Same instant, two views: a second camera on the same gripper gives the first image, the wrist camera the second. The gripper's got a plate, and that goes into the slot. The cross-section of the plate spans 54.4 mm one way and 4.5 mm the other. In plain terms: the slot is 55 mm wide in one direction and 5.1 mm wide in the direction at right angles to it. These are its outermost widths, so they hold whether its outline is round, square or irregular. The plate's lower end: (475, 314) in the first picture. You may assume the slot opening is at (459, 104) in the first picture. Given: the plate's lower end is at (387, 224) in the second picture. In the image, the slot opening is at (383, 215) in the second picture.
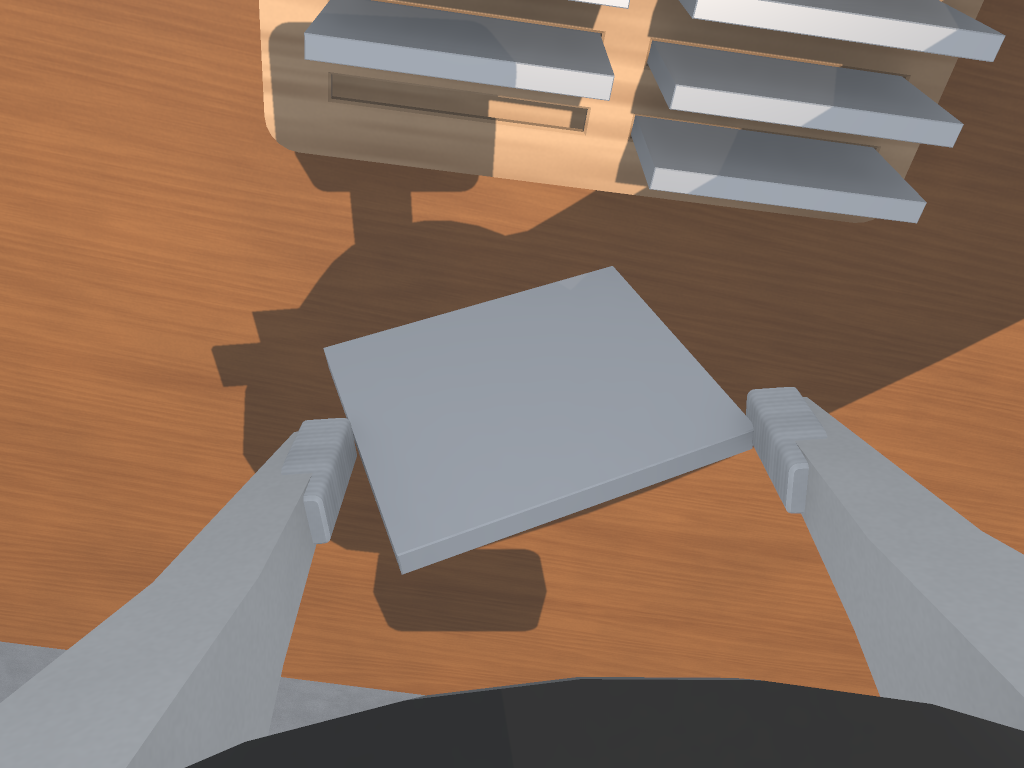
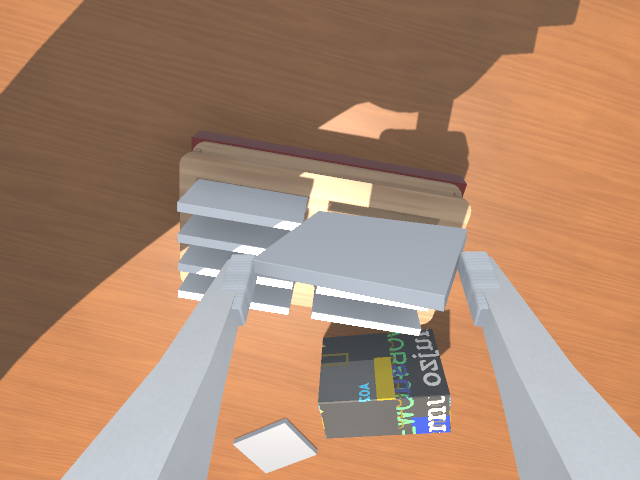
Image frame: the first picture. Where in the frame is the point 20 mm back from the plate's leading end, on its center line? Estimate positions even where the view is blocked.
(516, 382)
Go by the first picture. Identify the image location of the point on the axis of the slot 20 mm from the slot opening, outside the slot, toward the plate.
(454, 138)
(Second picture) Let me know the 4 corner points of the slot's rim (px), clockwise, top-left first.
(329, 201), (439, 219), (436, 228), (327, 210)
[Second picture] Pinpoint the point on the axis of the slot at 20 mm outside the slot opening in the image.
(386, 234)
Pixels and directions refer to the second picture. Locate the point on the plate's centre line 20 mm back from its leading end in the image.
(370, 245)
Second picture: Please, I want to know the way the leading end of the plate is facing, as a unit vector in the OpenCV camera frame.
[0.41, -0.36, 0.84]
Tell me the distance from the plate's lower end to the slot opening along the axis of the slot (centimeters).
5.19
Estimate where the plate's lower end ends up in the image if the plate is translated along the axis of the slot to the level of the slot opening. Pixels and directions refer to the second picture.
(378, 175)
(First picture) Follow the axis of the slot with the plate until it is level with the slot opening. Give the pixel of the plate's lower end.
(482, 194)
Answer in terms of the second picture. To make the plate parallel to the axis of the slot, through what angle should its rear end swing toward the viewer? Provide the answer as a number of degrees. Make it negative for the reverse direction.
-10
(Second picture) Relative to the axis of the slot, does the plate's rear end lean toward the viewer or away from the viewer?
Toward
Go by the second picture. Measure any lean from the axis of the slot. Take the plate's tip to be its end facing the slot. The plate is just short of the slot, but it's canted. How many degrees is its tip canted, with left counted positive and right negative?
-20°
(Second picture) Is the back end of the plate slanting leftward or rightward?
It slants leftward.
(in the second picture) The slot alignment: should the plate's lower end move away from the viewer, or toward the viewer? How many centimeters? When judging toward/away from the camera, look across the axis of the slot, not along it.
2.09 cm away
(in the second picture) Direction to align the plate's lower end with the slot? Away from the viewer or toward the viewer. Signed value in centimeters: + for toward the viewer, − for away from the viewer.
-2.09
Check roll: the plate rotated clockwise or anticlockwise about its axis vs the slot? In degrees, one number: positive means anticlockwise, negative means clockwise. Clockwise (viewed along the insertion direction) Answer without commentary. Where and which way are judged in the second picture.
12
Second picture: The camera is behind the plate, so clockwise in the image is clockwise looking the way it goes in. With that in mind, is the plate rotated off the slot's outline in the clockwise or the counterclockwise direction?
It's rotated off in the counterclockwise direction.
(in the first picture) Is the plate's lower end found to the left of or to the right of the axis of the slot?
Right
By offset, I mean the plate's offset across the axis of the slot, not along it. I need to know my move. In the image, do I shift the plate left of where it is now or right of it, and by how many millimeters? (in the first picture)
Left of it, 7.0 mm
